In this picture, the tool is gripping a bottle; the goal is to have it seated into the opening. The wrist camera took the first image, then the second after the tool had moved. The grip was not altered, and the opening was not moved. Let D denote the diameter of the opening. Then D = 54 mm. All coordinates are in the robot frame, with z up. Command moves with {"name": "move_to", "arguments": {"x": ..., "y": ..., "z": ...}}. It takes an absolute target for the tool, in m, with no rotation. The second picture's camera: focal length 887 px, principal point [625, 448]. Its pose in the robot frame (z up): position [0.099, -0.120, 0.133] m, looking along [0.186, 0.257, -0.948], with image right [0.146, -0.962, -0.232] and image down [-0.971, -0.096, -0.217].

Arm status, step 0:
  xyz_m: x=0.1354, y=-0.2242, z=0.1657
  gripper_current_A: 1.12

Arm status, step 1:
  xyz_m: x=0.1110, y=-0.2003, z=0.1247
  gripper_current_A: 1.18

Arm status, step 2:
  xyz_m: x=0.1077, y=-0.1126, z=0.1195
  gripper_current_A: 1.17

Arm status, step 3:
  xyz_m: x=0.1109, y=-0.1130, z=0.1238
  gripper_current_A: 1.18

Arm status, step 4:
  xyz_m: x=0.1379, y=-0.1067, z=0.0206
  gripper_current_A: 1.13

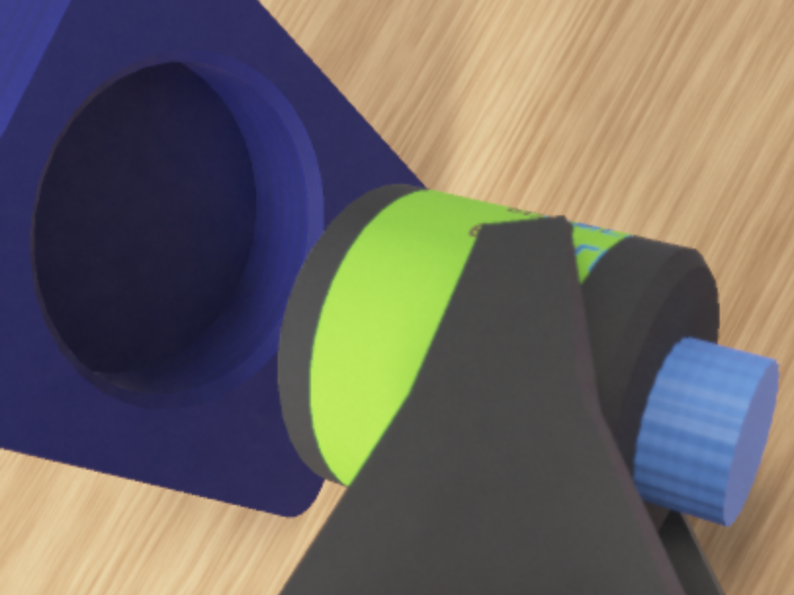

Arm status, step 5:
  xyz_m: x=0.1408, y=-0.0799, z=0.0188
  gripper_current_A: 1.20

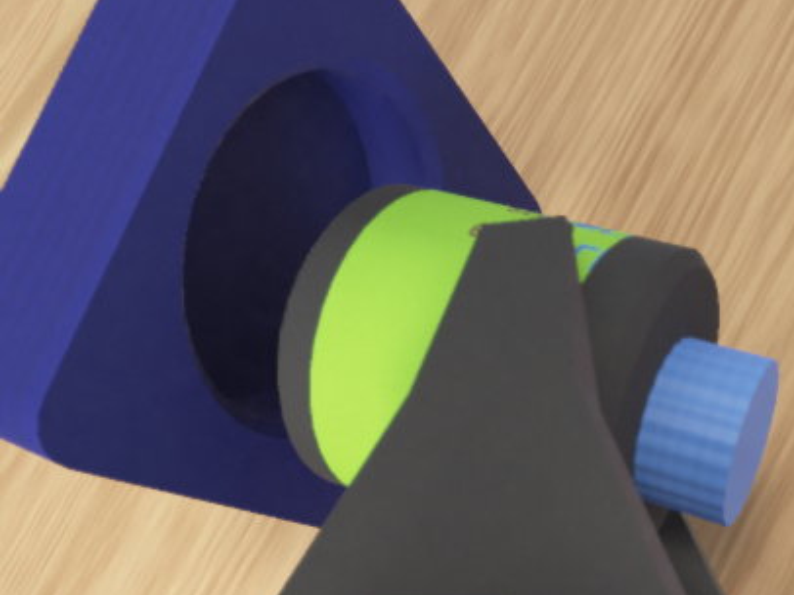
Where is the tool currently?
x=0.1408, y=-0.0799, z=0.0188
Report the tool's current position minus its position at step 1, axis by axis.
x=0.0298, y=0.1204, z=-0.1059
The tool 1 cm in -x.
{"name": "move_to", "arguments": {"x": 0.1308, "y": -0.0799, "z": 0.0188}}
